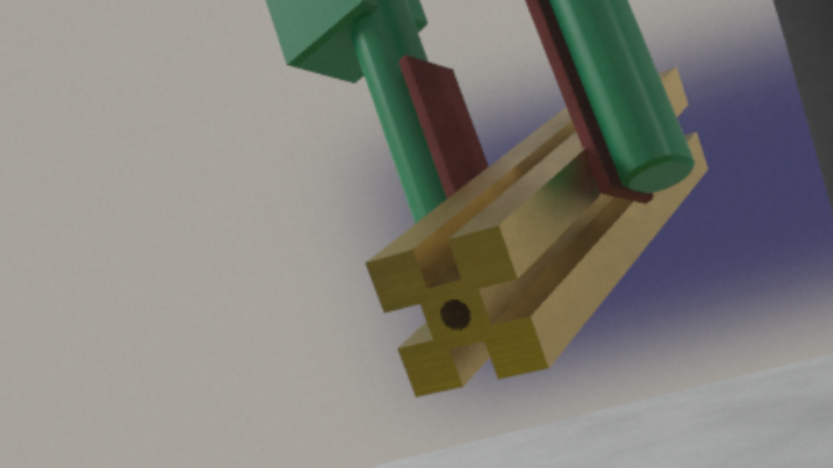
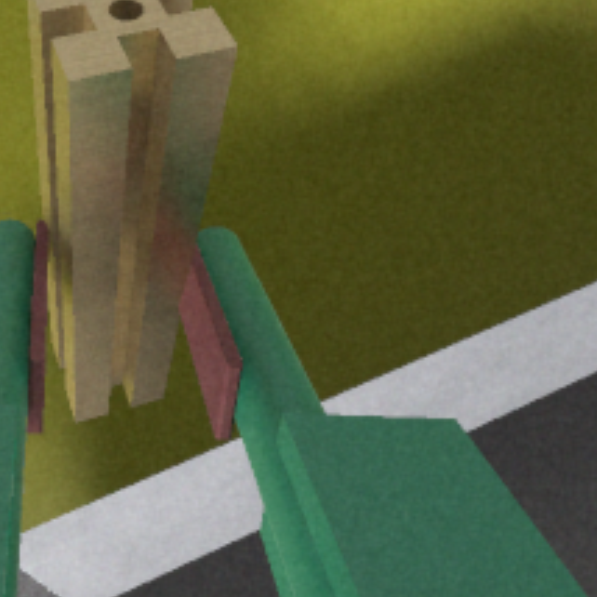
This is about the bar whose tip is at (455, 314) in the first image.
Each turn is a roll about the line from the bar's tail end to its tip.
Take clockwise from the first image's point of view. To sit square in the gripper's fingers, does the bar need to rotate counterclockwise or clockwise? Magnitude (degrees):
Counterclockwise, 16°
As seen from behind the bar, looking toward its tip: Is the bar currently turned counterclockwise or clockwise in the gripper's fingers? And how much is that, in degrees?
Counterclockwise, 16°
